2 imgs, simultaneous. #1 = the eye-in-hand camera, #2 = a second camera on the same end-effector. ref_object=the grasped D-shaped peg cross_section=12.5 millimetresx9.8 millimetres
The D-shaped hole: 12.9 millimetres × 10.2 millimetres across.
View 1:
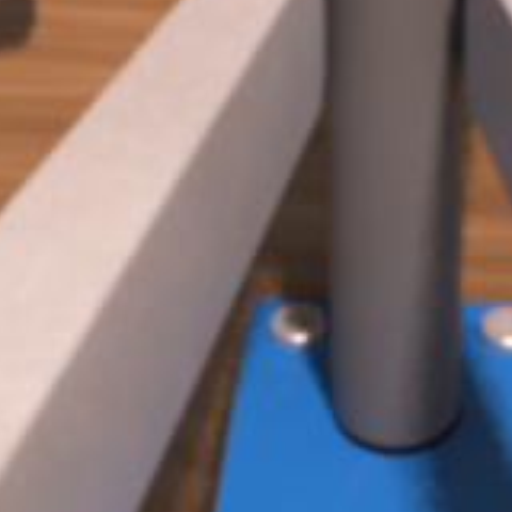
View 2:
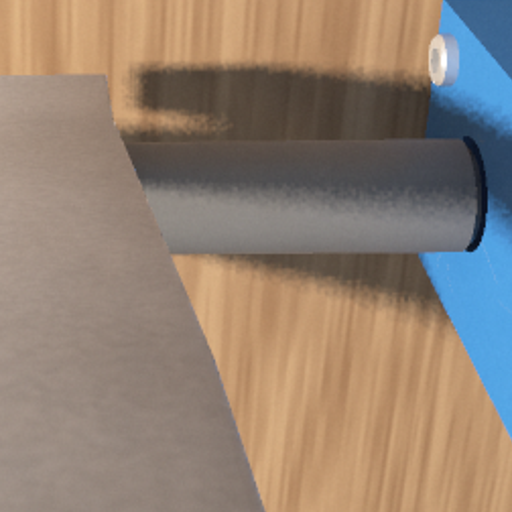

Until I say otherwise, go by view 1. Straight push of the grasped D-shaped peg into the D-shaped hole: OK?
Yes. It's lined up and straight, so push it straight in.
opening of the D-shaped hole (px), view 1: (397, 408)
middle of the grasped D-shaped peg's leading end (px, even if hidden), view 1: (395, 407)
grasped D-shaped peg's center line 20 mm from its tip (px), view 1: (395, 240)
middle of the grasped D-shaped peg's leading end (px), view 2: (465, 195)
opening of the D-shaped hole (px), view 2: (467, 193)
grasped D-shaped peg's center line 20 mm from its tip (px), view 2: (284, 196)
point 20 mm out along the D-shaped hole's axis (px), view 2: (285, 196)
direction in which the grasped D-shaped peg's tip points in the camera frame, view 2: [1.00, -0.01, -0.02]
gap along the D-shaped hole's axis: 0.2 mm
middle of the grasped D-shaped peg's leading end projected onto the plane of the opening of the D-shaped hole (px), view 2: (467, 195)
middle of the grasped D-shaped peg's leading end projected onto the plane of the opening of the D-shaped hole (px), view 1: (395, 409)
